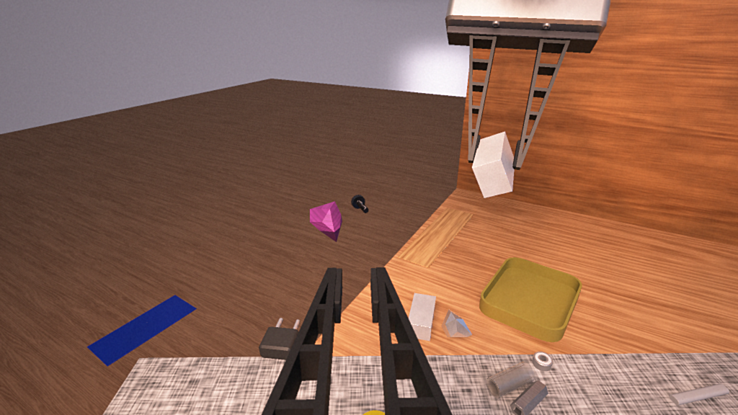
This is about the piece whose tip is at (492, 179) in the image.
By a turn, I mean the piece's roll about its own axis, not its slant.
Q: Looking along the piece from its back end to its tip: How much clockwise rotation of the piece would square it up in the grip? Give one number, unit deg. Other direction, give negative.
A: -28

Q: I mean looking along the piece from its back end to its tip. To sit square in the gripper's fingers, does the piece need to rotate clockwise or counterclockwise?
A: Counterclockwise

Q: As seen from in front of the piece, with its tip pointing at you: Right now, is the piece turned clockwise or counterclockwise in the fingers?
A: Counterclockwise
